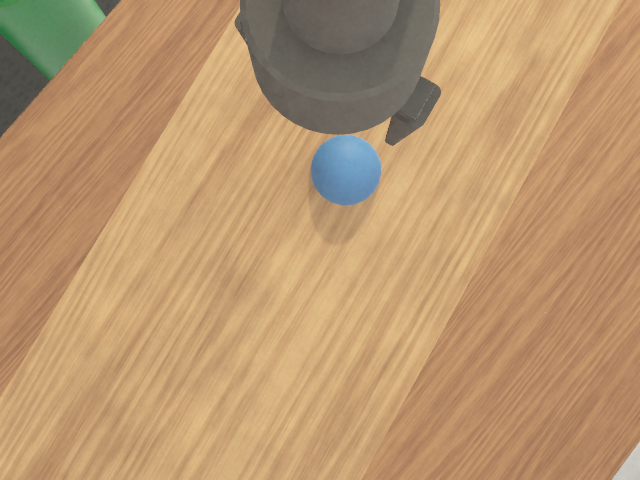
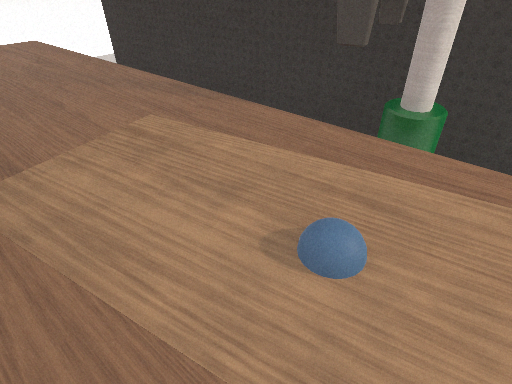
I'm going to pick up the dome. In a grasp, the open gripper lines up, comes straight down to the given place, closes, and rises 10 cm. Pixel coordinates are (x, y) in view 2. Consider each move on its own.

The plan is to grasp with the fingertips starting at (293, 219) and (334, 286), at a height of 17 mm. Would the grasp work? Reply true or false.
false

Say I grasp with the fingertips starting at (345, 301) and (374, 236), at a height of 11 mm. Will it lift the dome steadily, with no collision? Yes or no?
No

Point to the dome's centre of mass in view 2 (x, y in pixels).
(332, 242)
